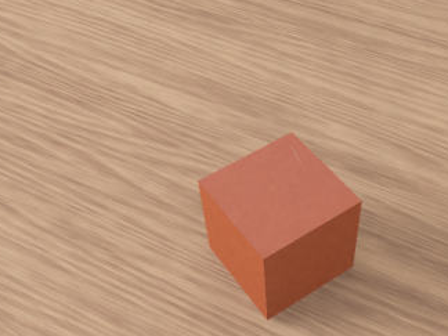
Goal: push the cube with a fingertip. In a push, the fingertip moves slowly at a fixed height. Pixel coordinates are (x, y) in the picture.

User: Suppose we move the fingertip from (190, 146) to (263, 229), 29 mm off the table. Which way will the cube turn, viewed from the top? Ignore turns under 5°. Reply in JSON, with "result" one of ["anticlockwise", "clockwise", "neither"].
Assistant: {"result": "anticlockwise"}
